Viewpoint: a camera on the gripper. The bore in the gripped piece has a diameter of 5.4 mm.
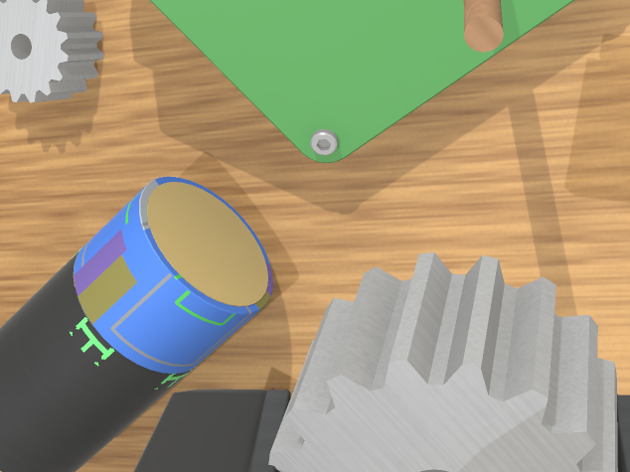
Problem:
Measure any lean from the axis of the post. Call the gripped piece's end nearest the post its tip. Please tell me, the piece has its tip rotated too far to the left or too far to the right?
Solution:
Too far to the right.

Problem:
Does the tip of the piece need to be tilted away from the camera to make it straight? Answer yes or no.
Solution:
no

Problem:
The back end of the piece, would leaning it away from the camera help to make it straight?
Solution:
Yes

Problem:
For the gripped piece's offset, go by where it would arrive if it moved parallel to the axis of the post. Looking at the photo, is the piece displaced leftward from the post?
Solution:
Yes

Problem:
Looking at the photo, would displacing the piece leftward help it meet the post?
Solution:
No

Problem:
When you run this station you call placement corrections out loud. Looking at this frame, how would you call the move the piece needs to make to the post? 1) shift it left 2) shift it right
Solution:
2
